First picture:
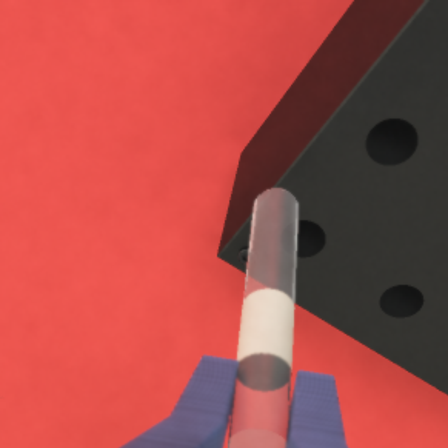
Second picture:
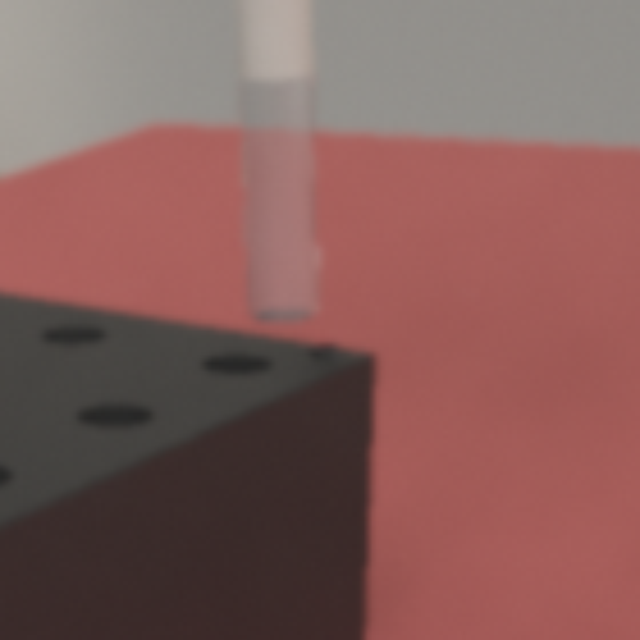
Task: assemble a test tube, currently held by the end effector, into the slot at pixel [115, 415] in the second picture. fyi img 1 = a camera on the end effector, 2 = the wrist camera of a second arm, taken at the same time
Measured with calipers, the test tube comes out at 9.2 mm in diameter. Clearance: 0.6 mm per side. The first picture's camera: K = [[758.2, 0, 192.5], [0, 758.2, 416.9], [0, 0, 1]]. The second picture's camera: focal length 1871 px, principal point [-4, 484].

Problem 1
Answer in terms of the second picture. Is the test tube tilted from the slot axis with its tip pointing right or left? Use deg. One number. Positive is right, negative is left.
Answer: +3
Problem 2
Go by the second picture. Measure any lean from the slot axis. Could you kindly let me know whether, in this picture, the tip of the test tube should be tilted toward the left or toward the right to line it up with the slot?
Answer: The tip should be tilted toward the left.
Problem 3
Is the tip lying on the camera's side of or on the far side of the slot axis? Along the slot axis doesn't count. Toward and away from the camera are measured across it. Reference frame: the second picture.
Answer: far side
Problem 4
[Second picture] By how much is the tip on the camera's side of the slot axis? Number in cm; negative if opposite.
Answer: -0.87
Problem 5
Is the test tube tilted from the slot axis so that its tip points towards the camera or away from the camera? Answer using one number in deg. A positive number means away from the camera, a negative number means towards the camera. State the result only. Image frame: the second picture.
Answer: -1
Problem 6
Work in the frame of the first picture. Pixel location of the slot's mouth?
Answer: [391, 142]
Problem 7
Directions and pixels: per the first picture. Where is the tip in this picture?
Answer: [276, 205]
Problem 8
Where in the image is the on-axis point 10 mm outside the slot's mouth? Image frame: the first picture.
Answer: [392, 169]
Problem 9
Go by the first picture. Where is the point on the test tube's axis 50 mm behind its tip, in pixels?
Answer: [262, 385]
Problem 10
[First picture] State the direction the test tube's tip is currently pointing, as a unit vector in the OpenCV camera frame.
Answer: [0.11, -0.76, 0.64]
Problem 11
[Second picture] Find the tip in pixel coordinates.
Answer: [283, 315]
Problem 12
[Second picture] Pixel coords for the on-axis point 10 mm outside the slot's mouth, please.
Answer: [114, 342]
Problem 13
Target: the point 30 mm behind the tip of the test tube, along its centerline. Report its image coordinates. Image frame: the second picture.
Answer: [276, 87]
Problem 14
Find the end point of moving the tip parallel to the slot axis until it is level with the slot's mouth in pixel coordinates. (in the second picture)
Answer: [281, 396]
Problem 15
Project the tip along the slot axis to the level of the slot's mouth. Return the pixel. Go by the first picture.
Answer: [281, 176]
